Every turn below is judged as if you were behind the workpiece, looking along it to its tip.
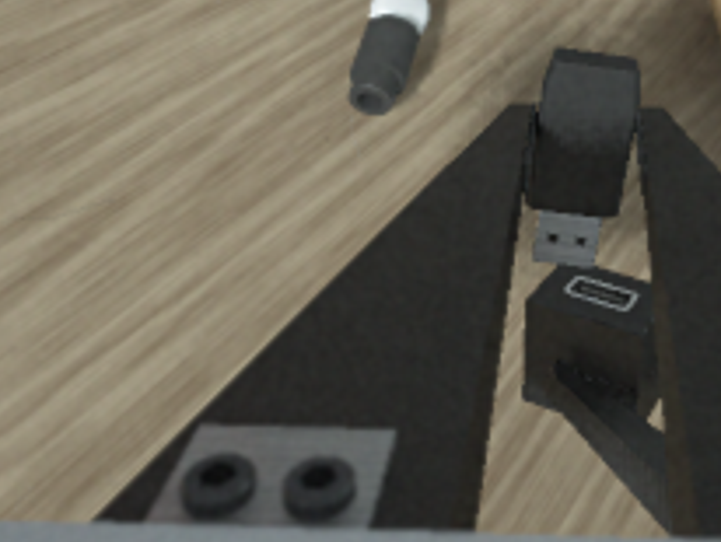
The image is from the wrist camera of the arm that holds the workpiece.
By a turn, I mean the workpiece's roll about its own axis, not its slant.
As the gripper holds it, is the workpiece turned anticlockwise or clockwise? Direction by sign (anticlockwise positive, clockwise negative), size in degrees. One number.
1.8
